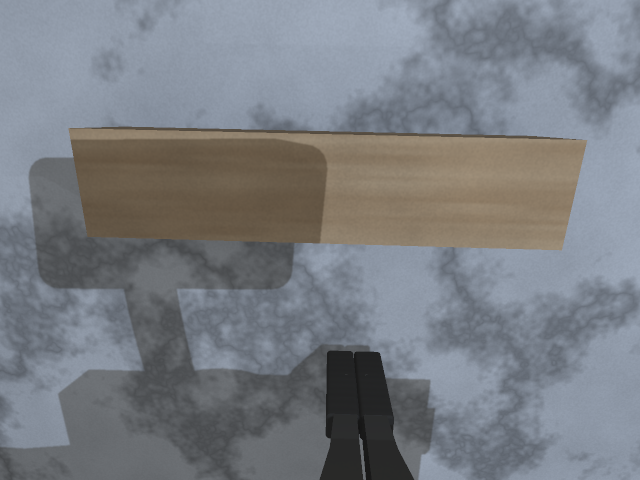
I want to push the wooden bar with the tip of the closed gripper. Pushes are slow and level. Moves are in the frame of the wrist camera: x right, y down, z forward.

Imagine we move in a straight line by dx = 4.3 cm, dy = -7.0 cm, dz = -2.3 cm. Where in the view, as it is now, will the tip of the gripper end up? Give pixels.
[508, 148]

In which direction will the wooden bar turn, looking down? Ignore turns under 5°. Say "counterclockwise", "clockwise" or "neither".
counterclockwise

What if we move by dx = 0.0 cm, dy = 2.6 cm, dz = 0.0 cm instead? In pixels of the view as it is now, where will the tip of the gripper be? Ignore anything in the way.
[353, 434]

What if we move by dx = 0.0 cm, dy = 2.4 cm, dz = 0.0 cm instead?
[353, 428]
